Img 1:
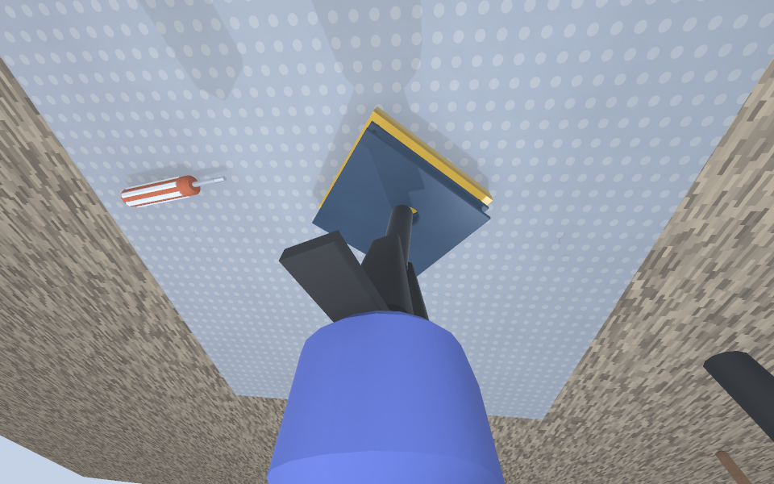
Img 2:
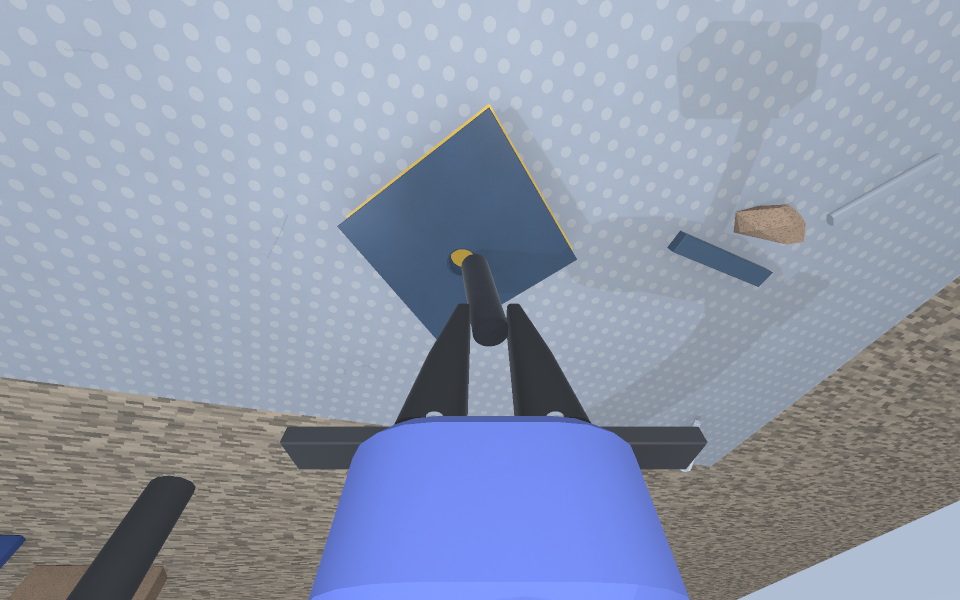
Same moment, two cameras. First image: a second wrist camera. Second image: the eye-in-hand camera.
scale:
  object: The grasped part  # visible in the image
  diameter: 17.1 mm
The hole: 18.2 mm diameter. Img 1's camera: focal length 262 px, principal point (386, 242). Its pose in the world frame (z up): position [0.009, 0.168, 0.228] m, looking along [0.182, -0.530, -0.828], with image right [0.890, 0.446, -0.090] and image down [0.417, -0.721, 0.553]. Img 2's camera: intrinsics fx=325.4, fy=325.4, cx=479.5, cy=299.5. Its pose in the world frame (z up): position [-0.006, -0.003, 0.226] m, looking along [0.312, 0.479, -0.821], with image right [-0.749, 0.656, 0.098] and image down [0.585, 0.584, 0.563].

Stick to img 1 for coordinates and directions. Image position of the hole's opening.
(407, 216)

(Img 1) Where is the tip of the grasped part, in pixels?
(401, 214)

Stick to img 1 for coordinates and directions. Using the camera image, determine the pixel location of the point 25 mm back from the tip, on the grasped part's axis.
(399, 230)

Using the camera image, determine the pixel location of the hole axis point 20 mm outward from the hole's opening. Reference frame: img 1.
(404, 232)

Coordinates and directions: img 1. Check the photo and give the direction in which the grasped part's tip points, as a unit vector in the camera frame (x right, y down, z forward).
[0.13, -0.54, 0.83]

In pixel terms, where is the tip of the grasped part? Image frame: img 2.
(474, 266)

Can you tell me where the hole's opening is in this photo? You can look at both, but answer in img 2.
(462, 263)

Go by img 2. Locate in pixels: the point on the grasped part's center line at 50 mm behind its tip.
(485, 311)

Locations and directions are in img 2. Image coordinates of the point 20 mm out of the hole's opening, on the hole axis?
(460, 274)

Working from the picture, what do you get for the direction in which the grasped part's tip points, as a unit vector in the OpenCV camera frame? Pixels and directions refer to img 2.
[-0.12, -0.53, 0.84]

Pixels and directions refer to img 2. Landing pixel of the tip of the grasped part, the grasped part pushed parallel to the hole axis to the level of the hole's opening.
(474, 262)

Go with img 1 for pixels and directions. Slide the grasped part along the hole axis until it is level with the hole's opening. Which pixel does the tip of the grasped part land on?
(403, 209)

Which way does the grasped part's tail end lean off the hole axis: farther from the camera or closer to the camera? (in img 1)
Closer

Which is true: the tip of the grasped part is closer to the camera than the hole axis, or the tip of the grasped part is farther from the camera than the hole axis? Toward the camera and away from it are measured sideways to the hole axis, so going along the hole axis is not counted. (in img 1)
Closer

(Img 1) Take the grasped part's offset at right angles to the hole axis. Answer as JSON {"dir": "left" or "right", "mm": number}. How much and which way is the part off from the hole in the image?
{"dir": "left", "mm": 4.8}

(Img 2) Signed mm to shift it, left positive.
8.0 mm
